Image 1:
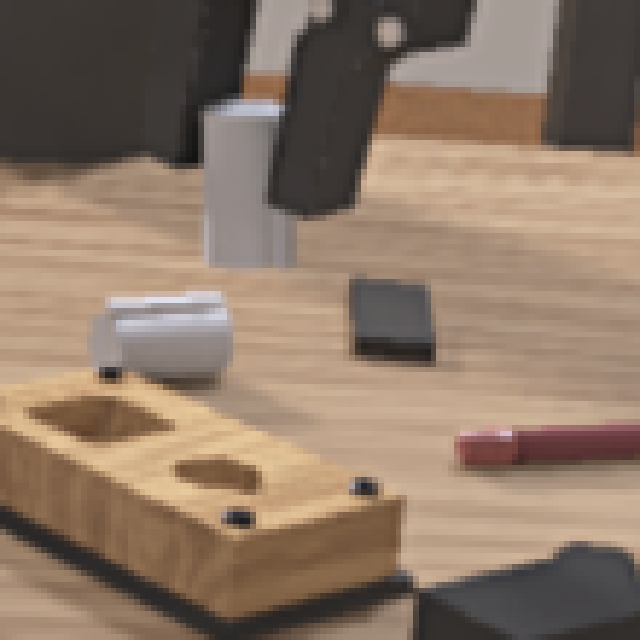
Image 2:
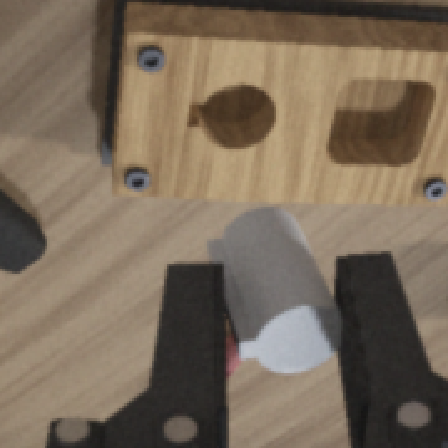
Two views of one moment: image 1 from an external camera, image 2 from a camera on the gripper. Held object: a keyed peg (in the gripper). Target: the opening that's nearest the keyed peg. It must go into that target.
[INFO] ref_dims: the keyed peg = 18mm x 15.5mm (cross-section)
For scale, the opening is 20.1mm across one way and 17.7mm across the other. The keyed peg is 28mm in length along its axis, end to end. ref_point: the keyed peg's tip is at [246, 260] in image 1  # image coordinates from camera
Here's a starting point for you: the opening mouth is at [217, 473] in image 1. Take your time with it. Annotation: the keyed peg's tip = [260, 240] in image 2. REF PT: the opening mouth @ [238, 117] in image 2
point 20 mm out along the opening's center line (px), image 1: [227, 371]
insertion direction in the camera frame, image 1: [-0.09, 0.96, 0.25]
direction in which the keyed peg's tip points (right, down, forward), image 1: [0.01, 0.98, 0.21]
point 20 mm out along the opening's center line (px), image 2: [249, 168]
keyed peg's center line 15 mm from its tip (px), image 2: [280, 290]
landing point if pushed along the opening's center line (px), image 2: [234, 123]
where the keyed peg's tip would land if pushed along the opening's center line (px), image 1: [225, 472]
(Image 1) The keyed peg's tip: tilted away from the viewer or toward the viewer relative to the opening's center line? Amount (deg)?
2 degrees toward
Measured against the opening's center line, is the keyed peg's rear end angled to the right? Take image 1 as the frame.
no
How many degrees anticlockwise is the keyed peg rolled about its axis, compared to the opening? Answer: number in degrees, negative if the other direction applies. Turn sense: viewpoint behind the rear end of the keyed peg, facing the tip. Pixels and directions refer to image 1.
10
